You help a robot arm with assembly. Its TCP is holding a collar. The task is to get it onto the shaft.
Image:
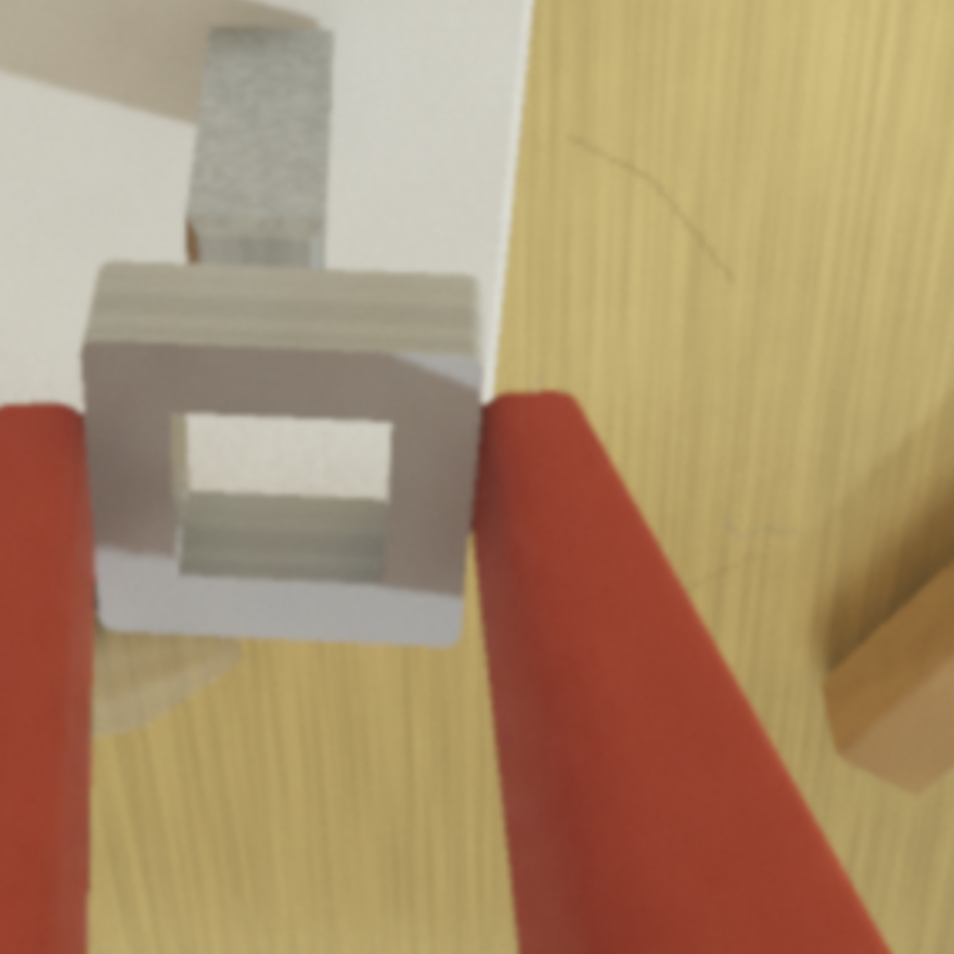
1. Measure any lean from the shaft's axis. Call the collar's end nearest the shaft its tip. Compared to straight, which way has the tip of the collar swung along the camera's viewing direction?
Toward the camera

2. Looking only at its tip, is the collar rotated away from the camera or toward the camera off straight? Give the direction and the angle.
Toward the camera, 2°

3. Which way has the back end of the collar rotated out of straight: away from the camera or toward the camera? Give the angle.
Away from the camera, 2°

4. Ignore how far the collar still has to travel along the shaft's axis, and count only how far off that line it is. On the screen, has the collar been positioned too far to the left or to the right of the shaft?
It has been positioned too far to the right.

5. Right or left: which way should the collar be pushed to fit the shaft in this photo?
It should be pushed to the left.

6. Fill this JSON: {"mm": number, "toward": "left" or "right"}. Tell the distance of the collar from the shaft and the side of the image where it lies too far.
{"mm": 2.1, "toward": "right"}

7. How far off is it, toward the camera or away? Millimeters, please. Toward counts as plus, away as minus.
+3.8 mm

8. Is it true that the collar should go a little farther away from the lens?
Yes

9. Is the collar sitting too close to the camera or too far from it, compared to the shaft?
Too close
